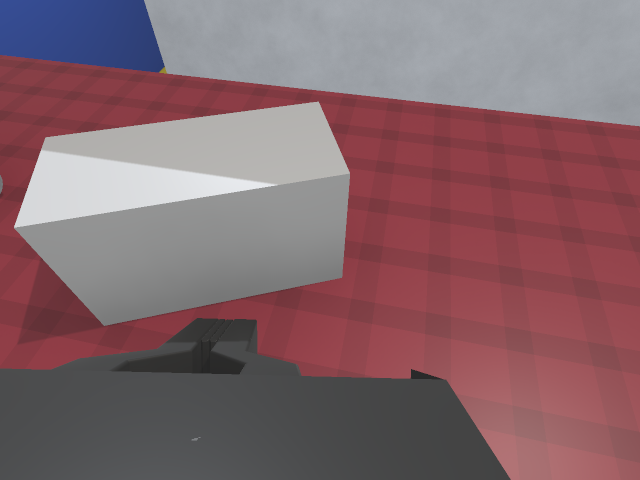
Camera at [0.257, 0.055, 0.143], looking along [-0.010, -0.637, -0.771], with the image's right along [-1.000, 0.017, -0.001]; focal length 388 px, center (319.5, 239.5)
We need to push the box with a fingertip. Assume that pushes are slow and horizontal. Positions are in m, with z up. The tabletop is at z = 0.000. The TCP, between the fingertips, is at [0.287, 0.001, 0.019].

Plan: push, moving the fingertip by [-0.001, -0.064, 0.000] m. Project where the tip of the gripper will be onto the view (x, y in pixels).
[249, 212]

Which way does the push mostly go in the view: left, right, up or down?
up

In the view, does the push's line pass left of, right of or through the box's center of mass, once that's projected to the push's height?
Right of it

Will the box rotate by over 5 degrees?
Yes
